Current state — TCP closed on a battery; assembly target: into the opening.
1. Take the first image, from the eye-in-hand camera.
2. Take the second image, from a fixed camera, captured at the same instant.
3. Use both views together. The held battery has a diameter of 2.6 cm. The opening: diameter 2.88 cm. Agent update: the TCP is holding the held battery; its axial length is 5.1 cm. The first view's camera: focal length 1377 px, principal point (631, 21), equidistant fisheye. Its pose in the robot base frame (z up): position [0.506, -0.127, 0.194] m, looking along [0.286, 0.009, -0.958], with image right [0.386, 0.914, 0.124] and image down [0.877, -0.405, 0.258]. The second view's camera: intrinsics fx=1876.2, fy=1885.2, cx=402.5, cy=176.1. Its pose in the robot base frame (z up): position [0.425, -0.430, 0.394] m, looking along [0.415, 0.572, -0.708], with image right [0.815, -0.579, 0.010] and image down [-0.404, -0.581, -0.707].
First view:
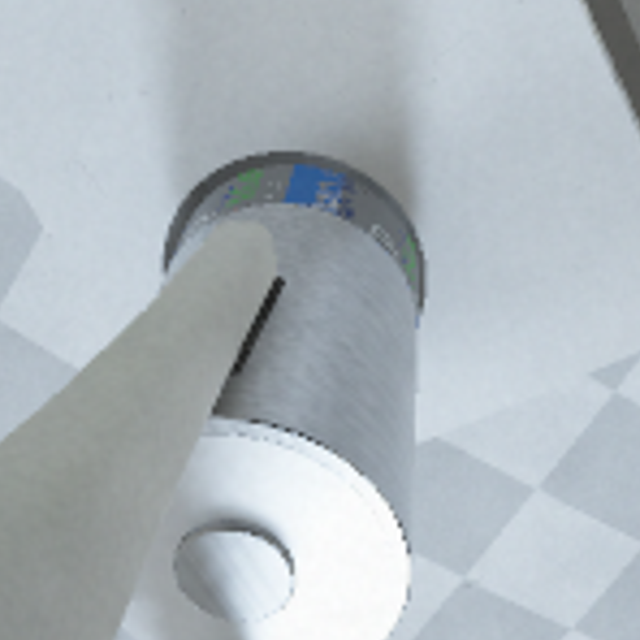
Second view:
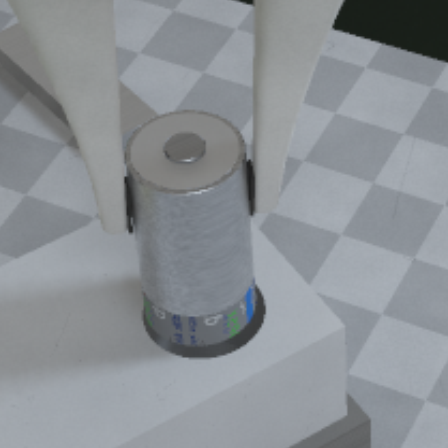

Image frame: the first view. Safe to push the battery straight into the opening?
Yes. It's lined up and straight, so push it straight in.
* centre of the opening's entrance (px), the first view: (293, 276)
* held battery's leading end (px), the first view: (297, 277)
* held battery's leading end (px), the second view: (200, 304)
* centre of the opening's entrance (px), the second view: (204, 311)
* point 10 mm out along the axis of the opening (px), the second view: (201, 282)
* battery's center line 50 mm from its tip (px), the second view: (185, 150)
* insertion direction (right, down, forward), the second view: [-0.01, 0.71, 0.71]
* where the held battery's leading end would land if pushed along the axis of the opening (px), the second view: (200, 309)
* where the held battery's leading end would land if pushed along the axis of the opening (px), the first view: (299, 270)
